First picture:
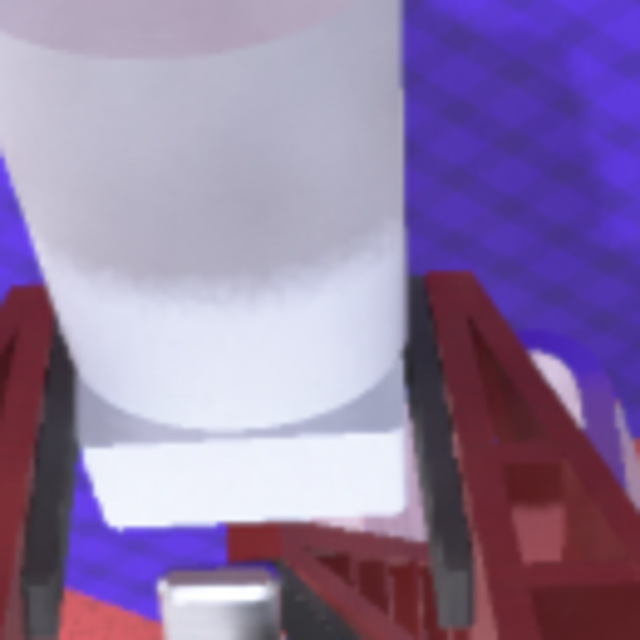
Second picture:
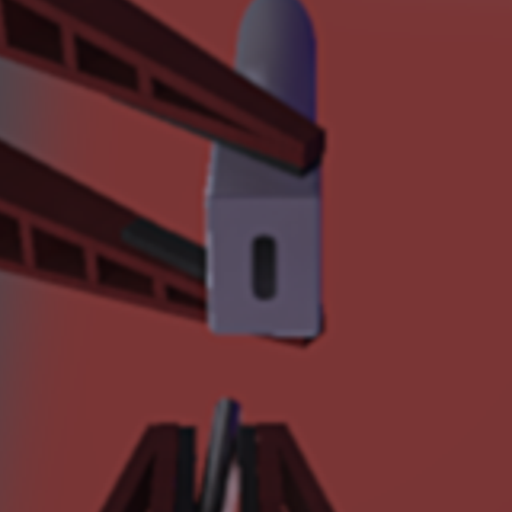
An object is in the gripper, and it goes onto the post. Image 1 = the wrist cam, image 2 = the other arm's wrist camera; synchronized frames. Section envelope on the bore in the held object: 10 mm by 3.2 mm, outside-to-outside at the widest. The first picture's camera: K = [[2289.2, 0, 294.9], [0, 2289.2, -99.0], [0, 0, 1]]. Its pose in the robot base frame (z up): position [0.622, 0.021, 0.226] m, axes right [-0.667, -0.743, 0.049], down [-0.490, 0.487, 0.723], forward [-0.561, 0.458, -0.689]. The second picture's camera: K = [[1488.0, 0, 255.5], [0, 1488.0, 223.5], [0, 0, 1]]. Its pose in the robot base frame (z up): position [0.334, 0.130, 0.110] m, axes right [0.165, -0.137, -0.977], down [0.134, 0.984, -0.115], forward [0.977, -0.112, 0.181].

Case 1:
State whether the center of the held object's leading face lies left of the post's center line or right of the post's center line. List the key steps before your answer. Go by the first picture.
Leading end at x=253, y=423, post at x=218, y=578
Gap along the axis ≈ 25.8 mm
Pushed straight on, it lands at x=257, y=561
Its miss has a component of 40.2 px right
Scale that way ≈ 12.65 px/mm
Offset = 40.2 / 12.65 = 3.2 mm
So: right
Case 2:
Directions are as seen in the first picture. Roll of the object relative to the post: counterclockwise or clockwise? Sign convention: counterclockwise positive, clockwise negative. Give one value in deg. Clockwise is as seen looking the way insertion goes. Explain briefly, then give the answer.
Across its leading end, its midline runs from x=105, y=431 to x=402, y=415
Matched to the post, that would run from x=105, y=431 to x=402, y=415
So it's rolled about 0°
So: 0
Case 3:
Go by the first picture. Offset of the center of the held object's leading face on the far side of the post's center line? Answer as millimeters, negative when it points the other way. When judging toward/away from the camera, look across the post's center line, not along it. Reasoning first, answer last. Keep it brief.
The first picture: leading end at x=253, y=423, post at x=218, y=578
The second picture: leading end at x=264, y=268, post at x=230, y=426
Let g be the gap along the axis, d the offset away from the first picture's camera, and s the offset to the right in the first picture
s ≈ 3.2 mm
In the first picture it looks 10.3 mm out along the axis: 0.35 g + 0.93 d - 0.02 s = 10.3
In the second picture it looks 20.0 mm out along the axis: 0.68 g + 0.1 d + 0.73 s = 20.0
Solving: g = 25.8 mm, d = 1.4 mm
So: 1.4
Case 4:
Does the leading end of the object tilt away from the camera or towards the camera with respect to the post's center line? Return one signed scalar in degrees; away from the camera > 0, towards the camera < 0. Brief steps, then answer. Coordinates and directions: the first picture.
If it were straight, the object would be seen about 24° from end-on
It's seen about 21° from end-on
Its rear end leans 24 - 21 = 3° towards the camera, so its leading end points away from the camera
So: 3
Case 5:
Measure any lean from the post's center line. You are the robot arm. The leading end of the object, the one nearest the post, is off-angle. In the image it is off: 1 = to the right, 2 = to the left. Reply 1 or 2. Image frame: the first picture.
1
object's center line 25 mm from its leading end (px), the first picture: x=228, y=277
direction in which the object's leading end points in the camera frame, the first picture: [0.05, 0.55, 0.84]
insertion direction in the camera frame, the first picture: [0.00, 0.60, 0.80]
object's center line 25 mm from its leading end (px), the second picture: x=270, y=169
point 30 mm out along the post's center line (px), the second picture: x=257, y=268
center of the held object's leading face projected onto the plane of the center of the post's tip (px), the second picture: x=241, y=406
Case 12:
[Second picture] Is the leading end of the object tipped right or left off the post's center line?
right
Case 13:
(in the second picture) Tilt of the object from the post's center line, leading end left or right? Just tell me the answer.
right
